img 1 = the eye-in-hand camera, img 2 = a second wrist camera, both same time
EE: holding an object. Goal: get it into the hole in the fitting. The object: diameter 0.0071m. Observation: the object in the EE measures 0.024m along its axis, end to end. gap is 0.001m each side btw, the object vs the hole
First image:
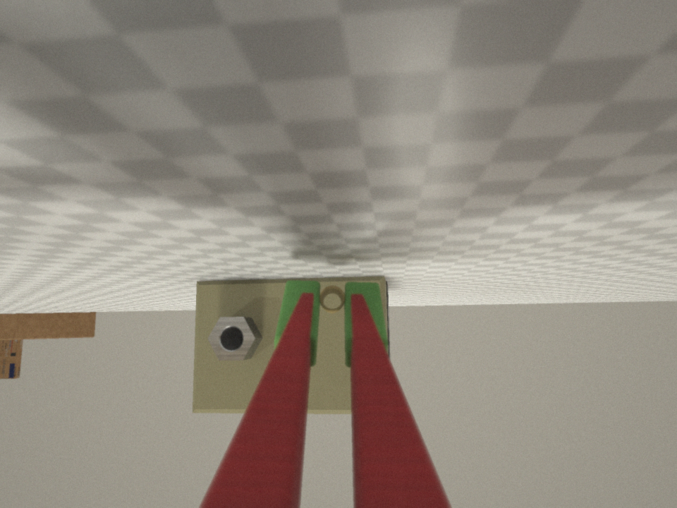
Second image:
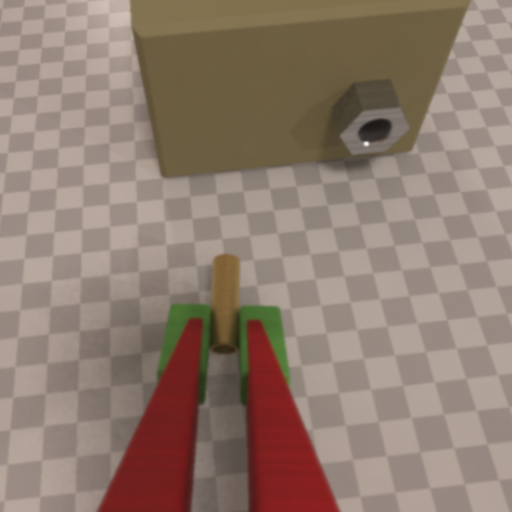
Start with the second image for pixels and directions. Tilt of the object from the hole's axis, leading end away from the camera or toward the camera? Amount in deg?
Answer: Away, 2.6°

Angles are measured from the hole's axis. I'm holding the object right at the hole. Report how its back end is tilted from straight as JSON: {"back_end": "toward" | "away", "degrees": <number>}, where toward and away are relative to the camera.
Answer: {"back_end": "toward", "degrees": 2.6}

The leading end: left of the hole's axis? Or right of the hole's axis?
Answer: Left

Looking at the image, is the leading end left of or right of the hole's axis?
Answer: Left

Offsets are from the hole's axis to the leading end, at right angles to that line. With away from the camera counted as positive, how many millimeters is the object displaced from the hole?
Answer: 1.7 mm

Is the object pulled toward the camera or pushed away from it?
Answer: pushed

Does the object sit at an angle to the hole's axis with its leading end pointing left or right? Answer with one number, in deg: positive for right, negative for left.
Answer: +7.5

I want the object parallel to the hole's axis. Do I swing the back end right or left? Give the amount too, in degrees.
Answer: Right, 7.5°

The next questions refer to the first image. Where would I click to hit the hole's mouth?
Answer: (231, 338)

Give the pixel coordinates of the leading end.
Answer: (332, 302)

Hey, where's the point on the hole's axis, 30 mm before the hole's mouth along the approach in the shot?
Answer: (199, 340)

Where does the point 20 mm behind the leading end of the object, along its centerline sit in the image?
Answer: (332, 299)

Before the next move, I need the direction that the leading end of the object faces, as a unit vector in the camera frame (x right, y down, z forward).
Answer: [-0.01, 0.14, 0.99]

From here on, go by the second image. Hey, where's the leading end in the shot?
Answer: (226, 261)

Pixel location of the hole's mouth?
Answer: (374, 132)

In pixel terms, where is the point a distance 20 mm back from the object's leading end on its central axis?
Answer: (224, 333)

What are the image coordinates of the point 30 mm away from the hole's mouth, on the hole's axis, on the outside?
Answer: (405, 225)

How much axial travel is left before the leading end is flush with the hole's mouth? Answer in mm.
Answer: 27.5 mm

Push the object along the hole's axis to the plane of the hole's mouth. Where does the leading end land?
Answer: (215, 177)

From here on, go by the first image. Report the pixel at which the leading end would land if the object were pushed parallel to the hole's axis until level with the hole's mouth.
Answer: (342, 306)

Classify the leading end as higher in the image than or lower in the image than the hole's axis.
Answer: Higher

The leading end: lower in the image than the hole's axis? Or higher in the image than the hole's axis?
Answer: Higher
